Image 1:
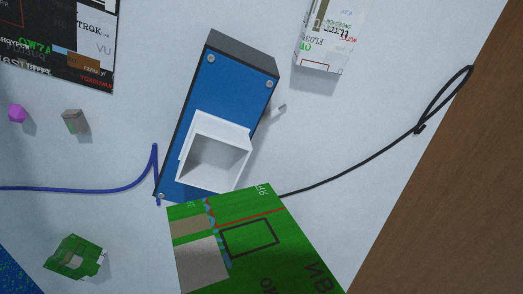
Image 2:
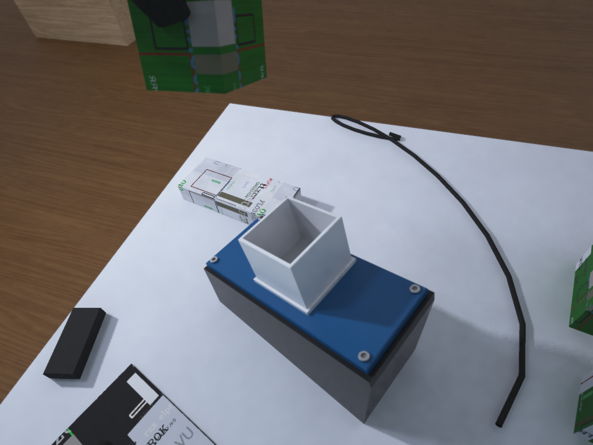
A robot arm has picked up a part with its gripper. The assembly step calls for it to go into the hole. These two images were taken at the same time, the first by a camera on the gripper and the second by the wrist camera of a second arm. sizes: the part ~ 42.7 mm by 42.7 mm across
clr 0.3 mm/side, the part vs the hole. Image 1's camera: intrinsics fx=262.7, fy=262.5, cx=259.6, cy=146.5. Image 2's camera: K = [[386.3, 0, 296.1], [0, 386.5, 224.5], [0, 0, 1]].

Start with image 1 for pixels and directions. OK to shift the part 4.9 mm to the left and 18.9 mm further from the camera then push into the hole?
Not yet. Tilt the part's tail end 15.9° to the left and 6.8° nearer to the camera, pivoting on its leading end. Roll it 23.0° clockwise, as seen from its tail end. Then make that move, and slide it straight in.

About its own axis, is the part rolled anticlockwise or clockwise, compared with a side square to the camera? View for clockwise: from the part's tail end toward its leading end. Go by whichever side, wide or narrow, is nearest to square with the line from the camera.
Clockwise

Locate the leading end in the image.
(221, 229)

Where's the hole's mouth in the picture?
(213, 165)

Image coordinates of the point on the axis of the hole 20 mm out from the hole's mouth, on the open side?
(213, 178)

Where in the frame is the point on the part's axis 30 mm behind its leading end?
(245, 291)

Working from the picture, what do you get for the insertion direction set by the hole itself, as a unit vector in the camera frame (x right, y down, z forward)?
[-0.15, -0.42, 0.90]

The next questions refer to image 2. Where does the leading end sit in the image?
(209, 83)

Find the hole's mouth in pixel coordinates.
(288, 228)

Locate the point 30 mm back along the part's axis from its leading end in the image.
(200, 15)

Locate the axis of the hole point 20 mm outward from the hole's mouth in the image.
(280, 204)

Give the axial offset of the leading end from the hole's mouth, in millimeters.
93.9 mm

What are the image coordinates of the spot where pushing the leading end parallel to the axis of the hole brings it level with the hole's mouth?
(266, 220)

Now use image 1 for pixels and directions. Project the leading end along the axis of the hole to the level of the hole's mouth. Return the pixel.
(219, 143)

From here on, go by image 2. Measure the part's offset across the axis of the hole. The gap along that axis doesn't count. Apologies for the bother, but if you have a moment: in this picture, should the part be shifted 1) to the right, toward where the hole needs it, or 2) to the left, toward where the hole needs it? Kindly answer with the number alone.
1

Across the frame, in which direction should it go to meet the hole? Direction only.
right

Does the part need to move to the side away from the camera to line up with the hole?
No

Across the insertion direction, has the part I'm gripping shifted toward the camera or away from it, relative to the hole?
It has shifted away from the camera.
